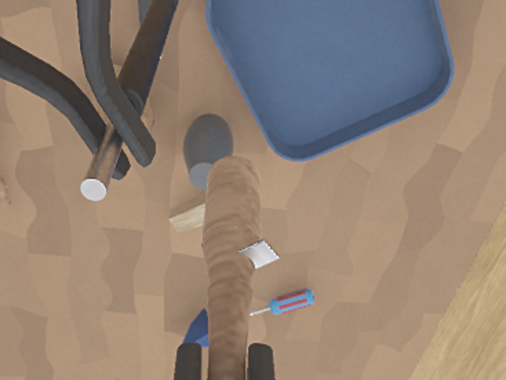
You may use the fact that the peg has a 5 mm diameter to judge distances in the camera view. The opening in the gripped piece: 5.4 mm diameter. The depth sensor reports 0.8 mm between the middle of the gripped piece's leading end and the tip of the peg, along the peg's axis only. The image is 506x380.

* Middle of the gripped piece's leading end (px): (234, 176)
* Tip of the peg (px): (93, 189)
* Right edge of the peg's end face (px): (106, 192)
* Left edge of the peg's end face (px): (80, 187)
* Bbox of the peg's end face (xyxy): [80, 178, 106, 200]
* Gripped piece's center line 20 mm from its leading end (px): (231, 252)
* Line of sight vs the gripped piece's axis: 38°
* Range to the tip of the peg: 11.2 cm
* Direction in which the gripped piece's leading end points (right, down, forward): [0.03, -0.76, 0.65]
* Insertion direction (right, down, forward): [0.02, -0.66, 0.75]
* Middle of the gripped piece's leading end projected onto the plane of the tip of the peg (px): (234, 174)
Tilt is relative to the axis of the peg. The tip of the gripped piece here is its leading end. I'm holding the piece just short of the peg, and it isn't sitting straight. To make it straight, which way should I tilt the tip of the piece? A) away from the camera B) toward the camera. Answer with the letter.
A
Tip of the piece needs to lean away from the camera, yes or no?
Yes
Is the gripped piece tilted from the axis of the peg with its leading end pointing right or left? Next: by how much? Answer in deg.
1° left
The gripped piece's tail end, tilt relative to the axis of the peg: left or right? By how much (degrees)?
1° right
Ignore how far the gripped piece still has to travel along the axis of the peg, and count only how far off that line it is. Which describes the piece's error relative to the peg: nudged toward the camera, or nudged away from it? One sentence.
It's nudged toward the camera.
